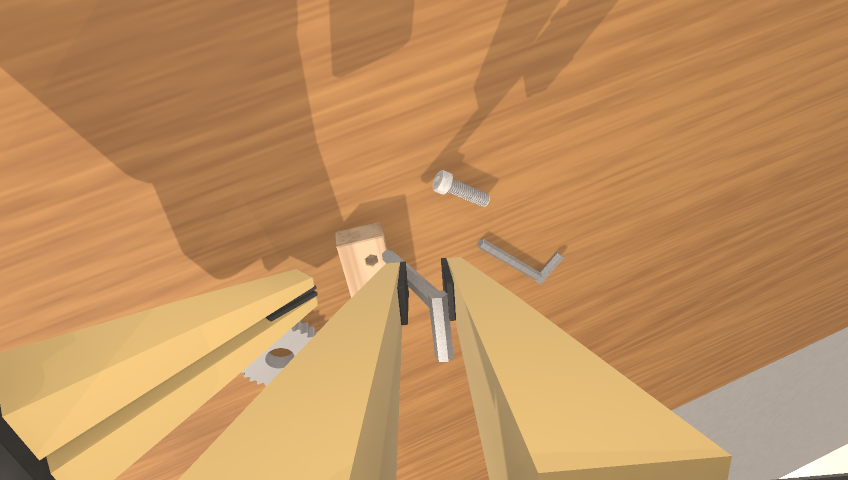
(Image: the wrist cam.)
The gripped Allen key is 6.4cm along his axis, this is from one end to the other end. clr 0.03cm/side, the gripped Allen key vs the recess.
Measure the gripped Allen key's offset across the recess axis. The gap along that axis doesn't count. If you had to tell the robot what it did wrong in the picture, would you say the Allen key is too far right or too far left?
I'd say it's too far right.

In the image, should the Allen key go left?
Yes

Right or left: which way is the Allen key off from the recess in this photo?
It's off to the right.

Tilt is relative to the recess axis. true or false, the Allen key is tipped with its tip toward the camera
false

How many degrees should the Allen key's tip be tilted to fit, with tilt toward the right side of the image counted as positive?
10°

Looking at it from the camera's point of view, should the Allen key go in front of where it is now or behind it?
behind

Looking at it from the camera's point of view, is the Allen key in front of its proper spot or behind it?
front

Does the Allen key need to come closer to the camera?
No.
